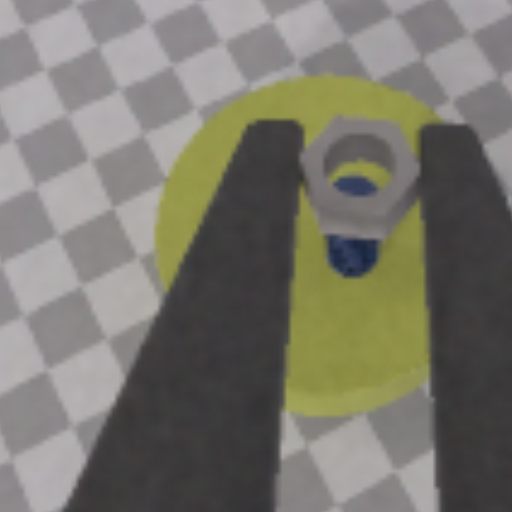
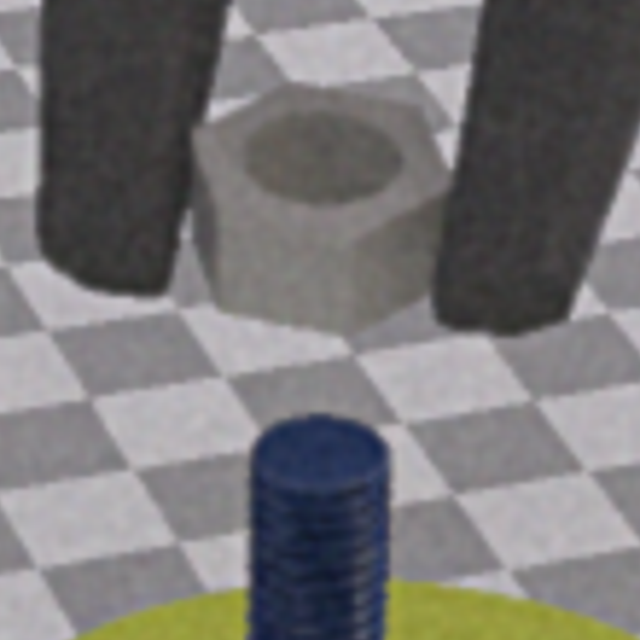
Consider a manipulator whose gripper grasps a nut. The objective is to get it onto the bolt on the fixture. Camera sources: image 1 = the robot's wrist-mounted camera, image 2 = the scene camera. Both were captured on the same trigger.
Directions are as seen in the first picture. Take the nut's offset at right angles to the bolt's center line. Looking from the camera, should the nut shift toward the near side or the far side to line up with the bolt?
Far side
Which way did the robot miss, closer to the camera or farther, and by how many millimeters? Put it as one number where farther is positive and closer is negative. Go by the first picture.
-2.7 mm
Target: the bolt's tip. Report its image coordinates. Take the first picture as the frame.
(353,201)
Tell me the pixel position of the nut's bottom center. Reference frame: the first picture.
(360,191)
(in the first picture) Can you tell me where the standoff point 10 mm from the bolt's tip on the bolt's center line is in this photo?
(353,171)
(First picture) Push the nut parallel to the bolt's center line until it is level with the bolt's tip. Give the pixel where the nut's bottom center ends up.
(359,220)
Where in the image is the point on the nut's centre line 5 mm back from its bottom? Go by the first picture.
(360,171)
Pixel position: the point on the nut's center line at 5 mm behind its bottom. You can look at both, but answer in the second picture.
(321,185)
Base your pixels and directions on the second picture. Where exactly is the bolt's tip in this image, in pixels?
(321,448)
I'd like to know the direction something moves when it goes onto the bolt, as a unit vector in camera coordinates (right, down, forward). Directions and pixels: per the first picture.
[-0.02, 0.47, 0.88]
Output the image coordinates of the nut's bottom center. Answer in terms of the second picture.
(318,260)
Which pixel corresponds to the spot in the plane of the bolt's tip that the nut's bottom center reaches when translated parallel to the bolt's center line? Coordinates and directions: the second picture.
(314,421)
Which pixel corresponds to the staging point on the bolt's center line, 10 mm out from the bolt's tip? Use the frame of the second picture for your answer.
(325,288)
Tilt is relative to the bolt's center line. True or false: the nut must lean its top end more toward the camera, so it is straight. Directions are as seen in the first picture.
True
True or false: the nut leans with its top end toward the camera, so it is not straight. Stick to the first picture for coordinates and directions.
False
